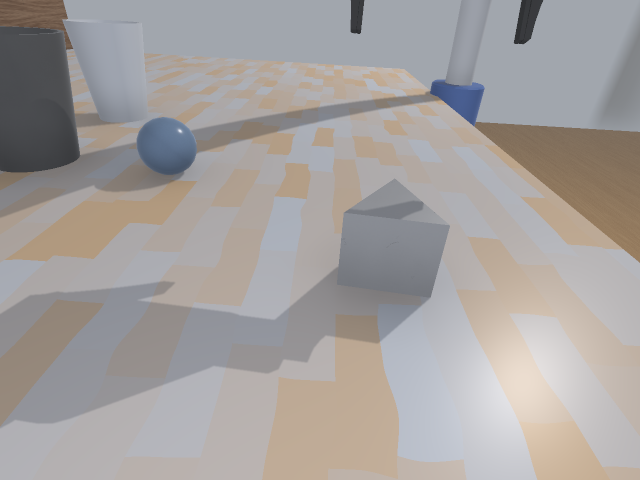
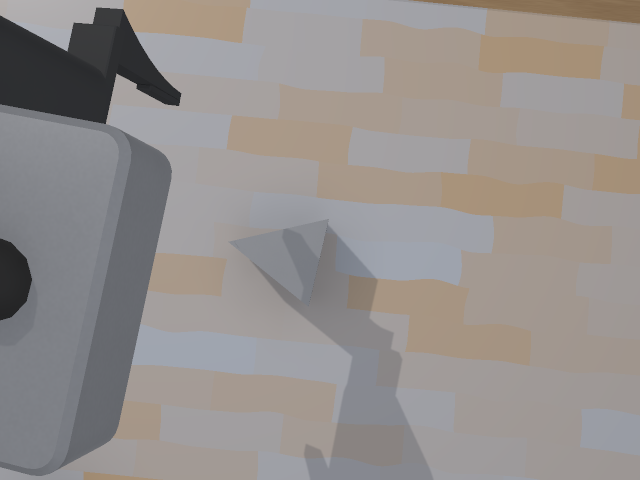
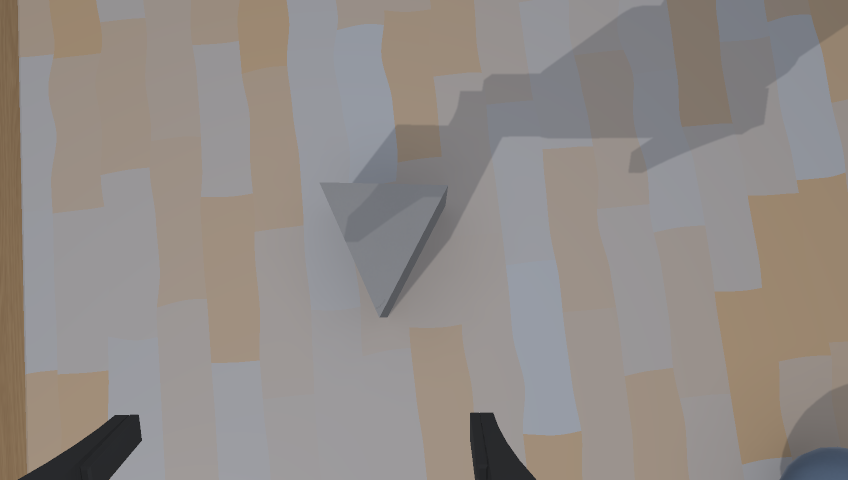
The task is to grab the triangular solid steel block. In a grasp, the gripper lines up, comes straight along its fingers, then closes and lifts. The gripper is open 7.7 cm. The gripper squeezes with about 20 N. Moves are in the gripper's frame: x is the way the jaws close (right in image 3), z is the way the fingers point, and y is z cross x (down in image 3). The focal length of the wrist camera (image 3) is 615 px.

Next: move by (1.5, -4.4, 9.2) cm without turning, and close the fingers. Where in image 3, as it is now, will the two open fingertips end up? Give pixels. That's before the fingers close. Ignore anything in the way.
(283, 185) and (494, 183)

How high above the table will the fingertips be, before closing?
3.6 cm

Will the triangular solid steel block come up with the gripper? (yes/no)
yes

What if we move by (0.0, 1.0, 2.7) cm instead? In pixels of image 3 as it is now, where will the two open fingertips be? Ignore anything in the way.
(189, 410) and (463, 408)

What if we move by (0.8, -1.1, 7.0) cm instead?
(255, 292) and (481, 290)

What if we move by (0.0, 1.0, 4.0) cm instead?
(205, 390) and (460, 388)

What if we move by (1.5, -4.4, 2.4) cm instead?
(221, 221) and (523, 218)
